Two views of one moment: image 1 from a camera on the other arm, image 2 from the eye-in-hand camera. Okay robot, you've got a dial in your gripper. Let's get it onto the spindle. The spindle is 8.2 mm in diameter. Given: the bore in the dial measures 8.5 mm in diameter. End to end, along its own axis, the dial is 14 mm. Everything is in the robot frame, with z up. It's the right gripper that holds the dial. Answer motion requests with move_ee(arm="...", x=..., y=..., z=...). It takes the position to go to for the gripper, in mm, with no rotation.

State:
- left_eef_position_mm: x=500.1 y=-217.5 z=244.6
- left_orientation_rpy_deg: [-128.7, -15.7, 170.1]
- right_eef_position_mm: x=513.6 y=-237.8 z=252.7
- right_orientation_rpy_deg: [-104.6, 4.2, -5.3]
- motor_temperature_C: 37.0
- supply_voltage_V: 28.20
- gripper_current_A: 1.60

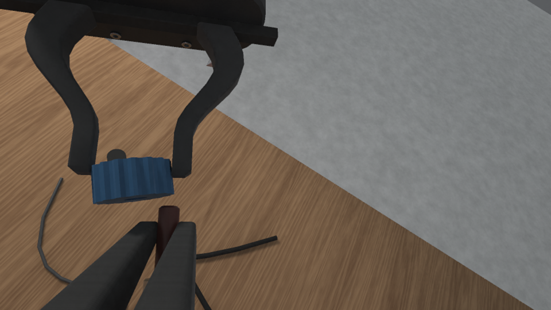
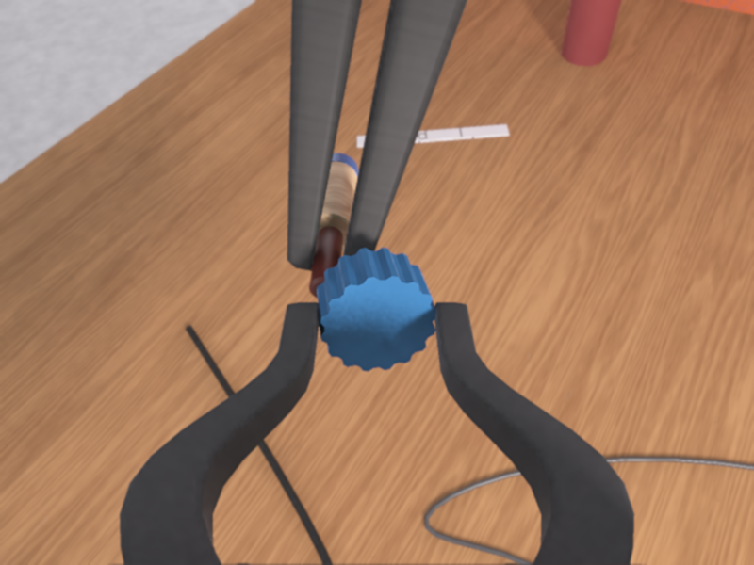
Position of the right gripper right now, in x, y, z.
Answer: x=513.6 y=-237.8 z=252.7
